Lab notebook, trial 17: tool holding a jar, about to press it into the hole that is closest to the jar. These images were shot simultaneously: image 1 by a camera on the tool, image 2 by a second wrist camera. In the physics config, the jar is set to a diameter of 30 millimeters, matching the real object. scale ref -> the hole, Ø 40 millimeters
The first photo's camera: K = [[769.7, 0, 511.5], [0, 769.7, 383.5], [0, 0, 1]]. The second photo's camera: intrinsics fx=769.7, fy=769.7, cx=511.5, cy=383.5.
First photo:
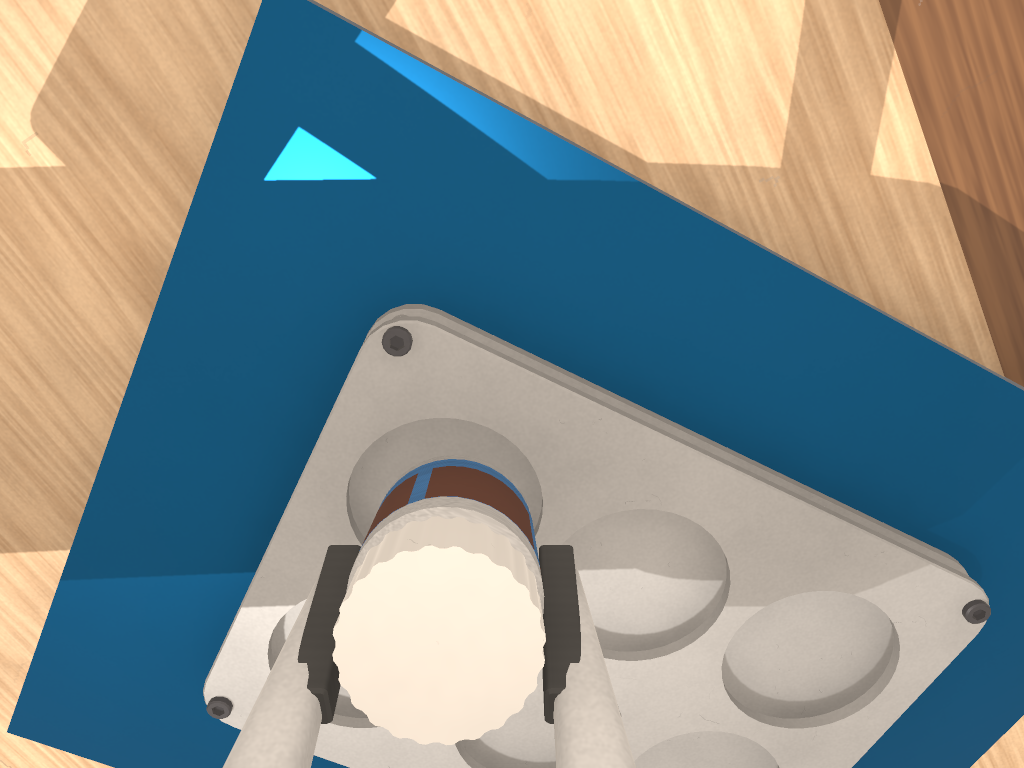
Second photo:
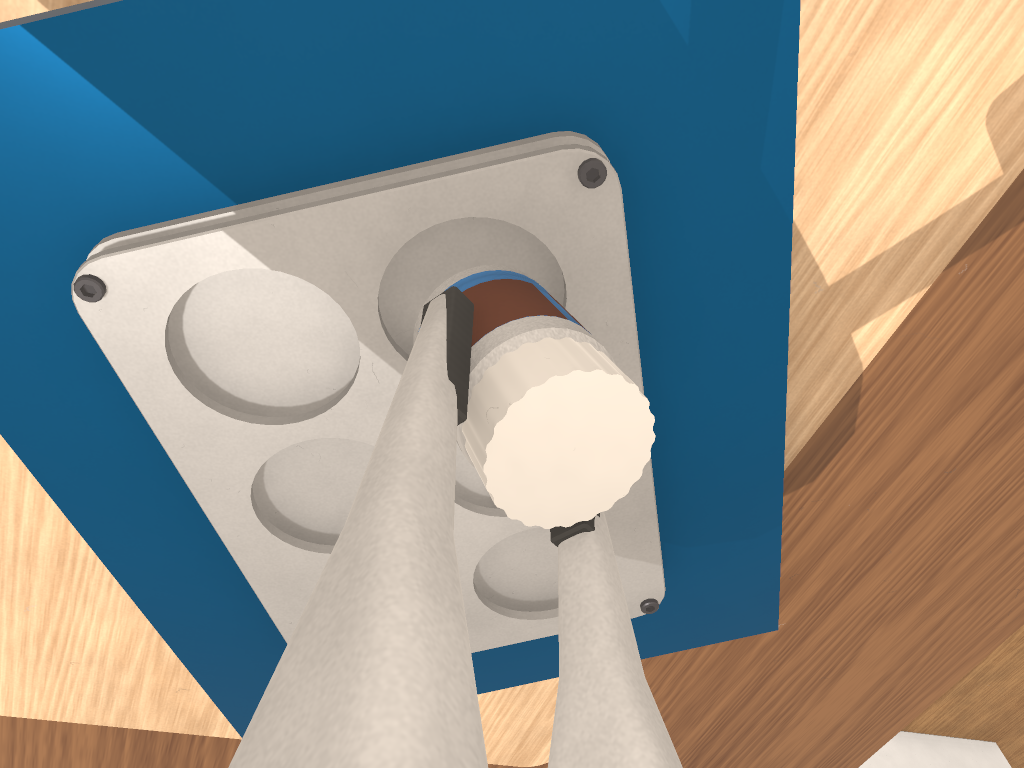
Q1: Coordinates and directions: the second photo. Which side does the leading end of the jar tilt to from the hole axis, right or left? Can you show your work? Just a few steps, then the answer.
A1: Leading end at (482, 331)
30 mm back along its center line: (532, 398)
If it were straight, that would be at (497, 423)
The difference has a component of 38.2 px right
At about 5.75 px/mm, that's 38.2 / 5.75 = 6.6 mm
Its back end leans asin(6.6 / 30) = 13° that way, so its leading end points left
=> Left
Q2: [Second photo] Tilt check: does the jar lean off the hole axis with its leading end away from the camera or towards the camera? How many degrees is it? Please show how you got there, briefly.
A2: Leading end at (482, 331)
30 mm back along its center line: (532, 398)
If it were straight, that would be at (497, 423)
The difference has a component of 15.9 px towards the camera
At about 4.47 px/mm, that's 15.9 / 4.47 = 3.6 mm
Its back end leans asin(3.6 / 30) = 7° that way, so its leading end points away from the camera
=> 7 degrees away
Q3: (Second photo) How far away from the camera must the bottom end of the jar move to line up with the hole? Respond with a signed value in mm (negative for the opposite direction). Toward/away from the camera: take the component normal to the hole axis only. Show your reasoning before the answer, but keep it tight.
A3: The second photo: leading end at (482, 331), hole at (473, 305)
The first photo: leading end at (455, 527), hole at (444, 506)
Let g be the gap along the axis, d the offset away from the second photo's camera, and s the offset to the right in the second photo
s ≈ 1.1 mm
In the second photo it looks 5.6 mm out along the axis: 0.51 g + 0.86 d - 0.01 s = 5.6
In the first photo it looks 2.6 mm across the axis (right is positive): 0.91 d + 0.41 s = 2.6
Solving: g = 7.0 mm, d = 2.4 mm
=> -2.4
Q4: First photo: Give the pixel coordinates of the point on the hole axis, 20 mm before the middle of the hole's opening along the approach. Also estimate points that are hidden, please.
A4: (437, 566)
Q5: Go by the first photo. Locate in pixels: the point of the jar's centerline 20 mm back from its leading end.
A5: (450, 566)
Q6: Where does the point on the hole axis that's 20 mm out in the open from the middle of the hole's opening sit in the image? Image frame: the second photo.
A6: (481, 358)
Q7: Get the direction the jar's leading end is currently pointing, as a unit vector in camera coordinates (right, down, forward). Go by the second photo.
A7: [-0.32, -0.45, 0.84]
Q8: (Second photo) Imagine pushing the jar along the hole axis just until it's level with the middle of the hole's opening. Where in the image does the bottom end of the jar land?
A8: (480, 313)
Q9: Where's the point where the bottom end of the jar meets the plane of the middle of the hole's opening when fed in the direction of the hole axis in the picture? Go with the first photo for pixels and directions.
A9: (457, 507)
